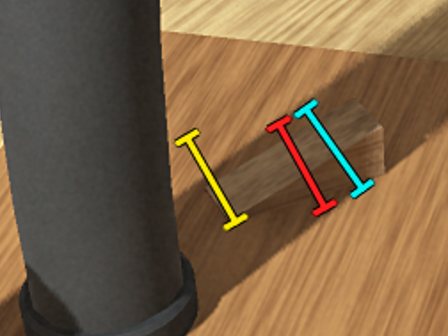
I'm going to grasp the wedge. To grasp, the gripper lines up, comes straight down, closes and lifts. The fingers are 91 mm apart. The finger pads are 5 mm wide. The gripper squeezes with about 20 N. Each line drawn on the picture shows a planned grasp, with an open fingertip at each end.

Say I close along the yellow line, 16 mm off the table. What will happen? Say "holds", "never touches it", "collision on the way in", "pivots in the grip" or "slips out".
never touches it
